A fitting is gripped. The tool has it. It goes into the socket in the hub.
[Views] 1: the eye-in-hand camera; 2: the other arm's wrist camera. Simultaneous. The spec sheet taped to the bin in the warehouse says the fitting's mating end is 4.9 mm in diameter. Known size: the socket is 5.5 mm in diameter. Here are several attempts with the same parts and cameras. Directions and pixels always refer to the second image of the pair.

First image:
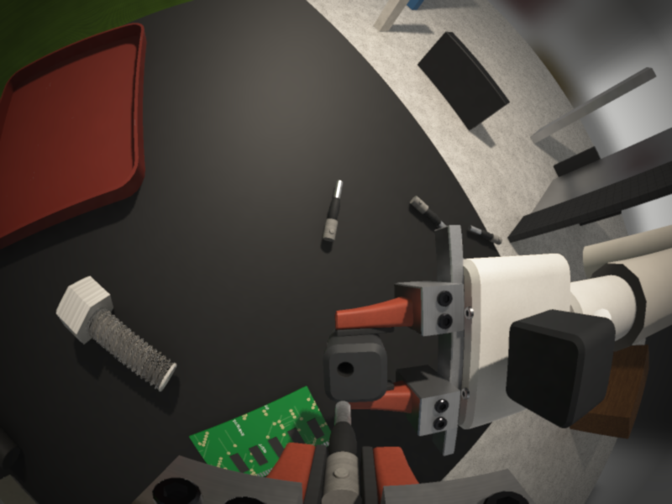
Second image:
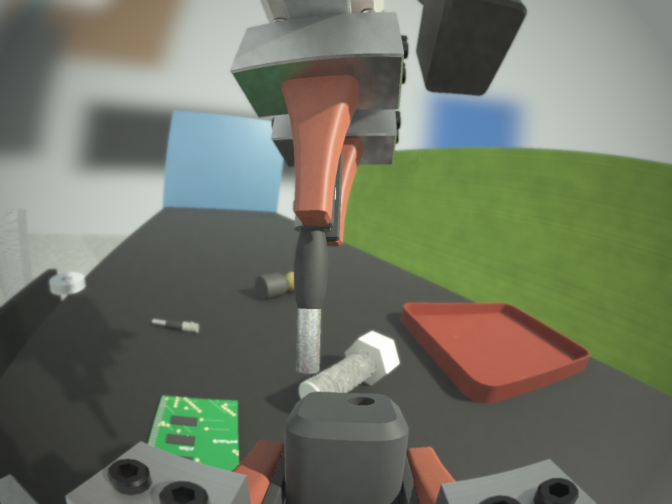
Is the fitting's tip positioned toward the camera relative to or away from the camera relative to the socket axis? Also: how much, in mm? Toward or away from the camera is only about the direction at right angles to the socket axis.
Away, 1.6 mm

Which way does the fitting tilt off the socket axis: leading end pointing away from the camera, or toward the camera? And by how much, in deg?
Away, 2°

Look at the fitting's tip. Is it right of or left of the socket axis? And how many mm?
Left, 11.3 mm

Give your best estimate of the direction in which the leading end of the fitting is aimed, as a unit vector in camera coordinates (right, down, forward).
[-0.03, 0.99, -0.16]

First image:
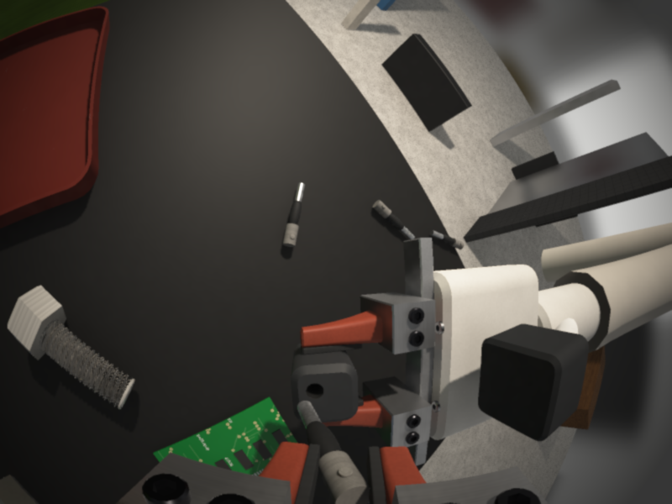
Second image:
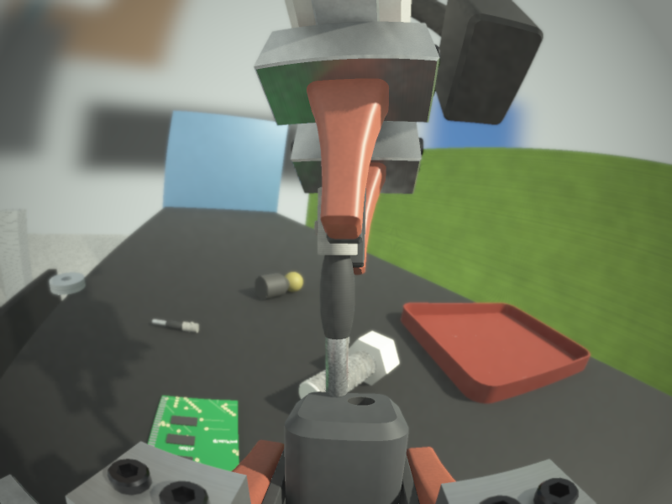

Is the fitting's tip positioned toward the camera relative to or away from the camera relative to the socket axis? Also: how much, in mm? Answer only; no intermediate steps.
Away, 3.7 mm

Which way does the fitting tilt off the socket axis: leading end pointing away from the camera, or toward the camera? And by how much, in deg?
Away, 12°

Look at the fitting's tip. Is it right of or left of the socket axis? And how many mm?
Left, 5.2 mm

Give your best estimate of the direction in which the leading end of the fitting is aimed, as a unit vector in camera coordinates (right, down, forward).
[0.00, 1.00, 0.02]
